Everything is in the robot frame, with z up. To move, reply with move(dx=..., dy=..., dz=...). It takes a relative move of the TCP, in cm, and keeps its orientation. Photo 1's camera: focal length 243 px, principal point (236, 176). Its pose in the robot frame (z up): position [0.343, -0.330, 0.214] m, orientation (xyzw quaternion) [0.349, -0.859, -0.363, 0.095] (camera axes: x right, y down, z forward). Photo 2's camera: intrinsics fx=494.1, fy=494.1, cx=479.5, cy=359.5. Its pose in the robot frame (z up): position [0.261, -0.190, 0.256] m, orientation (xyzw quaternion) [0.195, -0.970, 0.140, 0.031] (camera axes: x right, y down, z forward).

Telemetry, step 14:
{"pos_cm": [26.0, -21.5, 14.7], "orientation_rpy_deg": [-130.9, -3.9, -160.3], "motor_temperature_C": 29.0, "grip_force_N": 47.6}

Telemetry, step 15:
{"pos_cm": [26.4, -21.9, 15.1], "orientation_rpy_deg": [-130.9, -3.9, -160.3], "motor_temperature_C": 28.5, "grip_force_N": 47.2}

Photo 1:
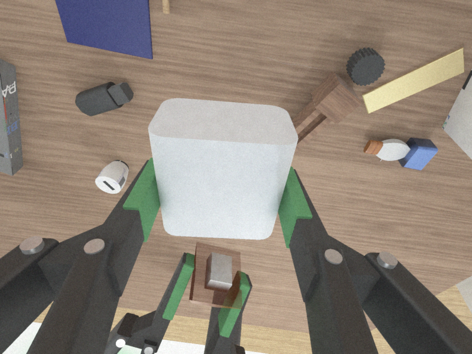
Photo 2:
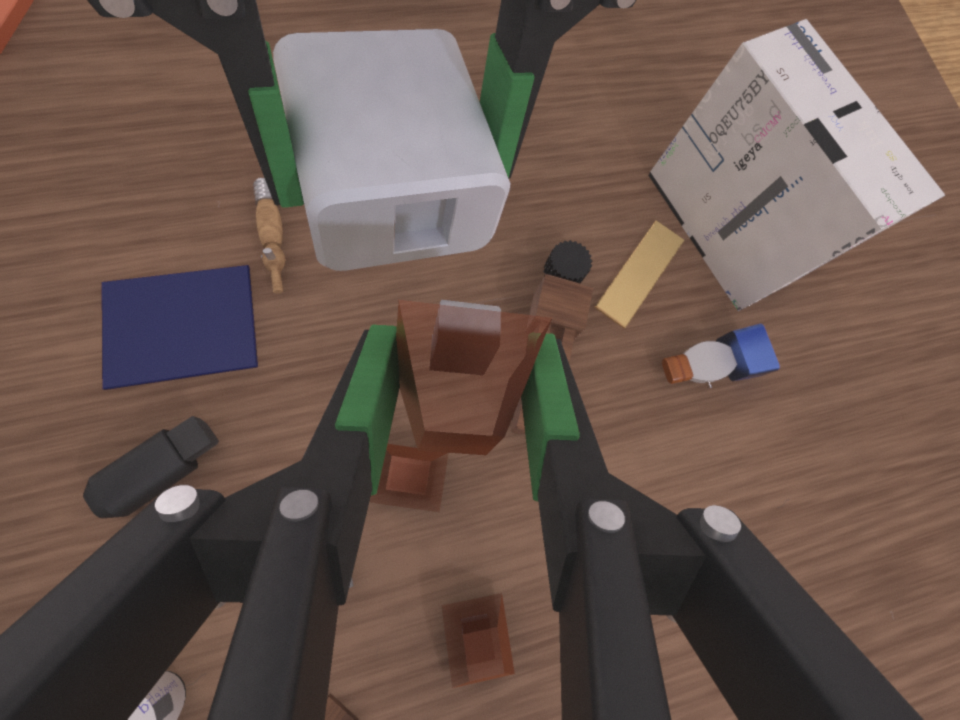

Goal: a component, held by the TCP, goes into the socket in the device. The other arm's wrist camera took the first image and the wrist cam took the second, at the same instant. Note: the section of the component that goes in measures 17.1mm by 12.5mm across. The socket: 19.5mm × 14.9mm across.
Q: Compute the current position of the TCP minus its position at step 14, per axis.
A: [0.4, -0.4, 0.4]
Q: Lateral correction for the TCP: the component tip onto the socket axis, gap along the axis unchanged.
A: move(dx=0.0, dy=0.1, dz=-0.9)
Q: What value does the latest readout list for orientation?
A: [-130.9, -3.9, -160.3]
